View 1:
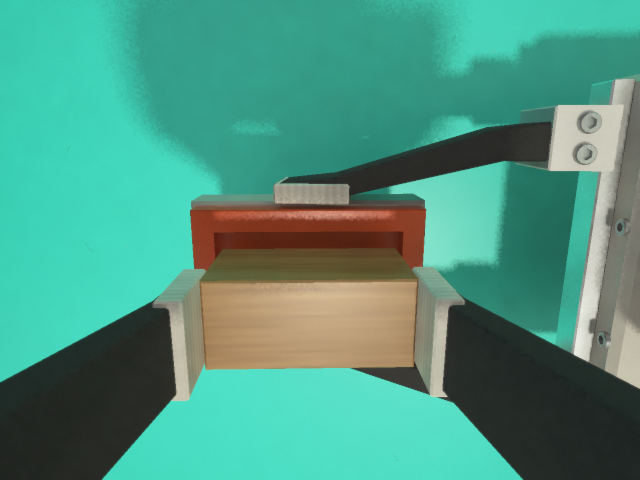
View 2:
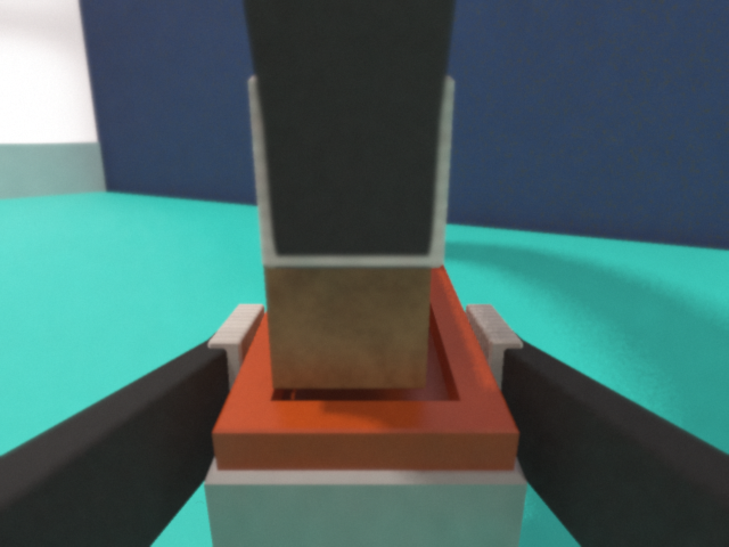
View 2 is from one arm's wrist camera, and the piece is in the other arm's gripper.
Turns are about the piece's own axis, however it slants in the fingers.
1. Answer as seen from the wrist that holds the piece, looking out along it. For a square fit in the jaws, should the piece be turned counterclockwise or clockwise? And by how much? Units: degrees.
0 degrees
